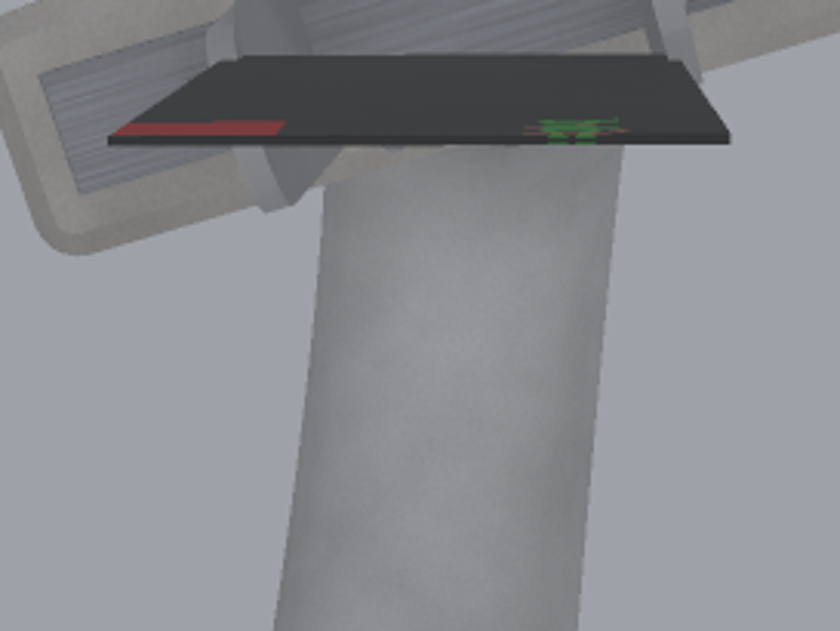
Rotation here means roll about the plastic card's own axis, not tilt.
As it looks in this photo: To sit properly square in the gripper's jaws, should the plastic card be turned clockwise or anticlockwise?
Anticlockwise
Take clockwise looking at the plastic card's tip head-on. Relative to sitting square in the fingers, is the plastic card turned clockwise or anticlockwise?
Clockwise
